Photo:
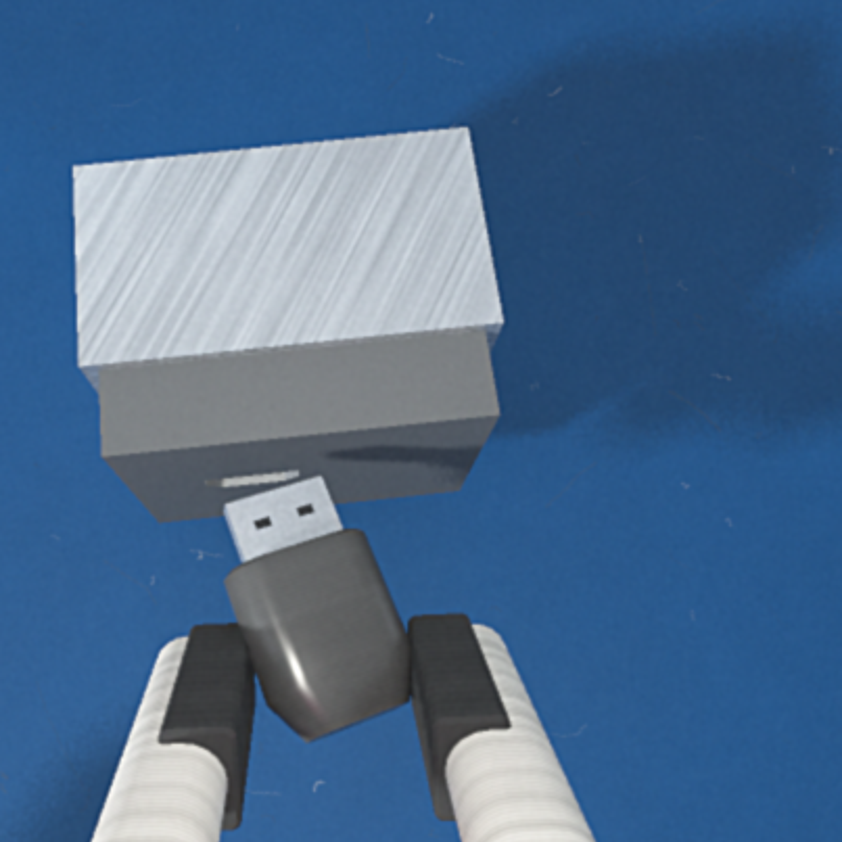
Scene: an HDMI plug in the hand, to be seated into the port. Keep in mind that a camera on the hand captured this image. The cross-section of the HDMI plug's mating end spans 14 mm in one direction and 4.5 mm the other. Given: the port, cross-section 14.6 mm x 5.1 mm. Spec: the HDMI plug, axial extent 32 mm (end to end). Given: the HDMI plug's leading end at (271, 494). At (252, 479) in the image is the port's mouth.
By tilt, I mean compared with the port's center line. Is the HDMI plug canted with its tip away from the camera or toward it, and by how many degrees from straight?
Tip away from the camera, 5°
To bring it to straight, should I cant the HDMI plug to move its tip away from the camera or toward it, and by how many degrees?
Tip toward the camera, 5°
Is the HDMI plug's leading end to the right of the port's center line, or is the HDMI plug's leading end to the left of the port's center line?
Right
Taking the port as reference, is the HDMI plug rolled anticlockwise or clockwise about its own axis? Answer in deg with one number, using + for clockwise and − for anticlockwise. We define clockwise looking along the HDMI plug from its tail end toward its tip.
13
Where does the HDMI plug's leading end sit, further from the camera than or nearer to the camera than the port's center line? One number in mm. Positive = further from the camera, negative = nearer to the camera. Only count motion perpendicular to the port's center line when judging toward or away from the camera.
-16.7
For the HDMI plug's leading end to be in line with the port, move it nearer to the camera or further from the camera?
Further
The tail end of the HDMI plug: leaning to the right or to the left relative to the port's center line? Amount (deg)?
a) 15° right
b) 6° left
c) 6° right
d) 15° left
a
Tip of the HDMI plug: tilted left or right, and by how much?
Left by 15°
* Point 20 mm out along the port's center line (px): (263, 607)
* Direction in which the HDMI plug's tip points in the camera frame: [-0.36, -0.86, 0.36]
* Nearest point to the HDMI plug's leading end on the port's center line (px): (256, 521)
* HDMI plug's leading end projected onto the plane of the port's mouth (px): (267, 447)
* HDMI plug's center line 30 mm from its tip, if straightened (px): (292, 721)
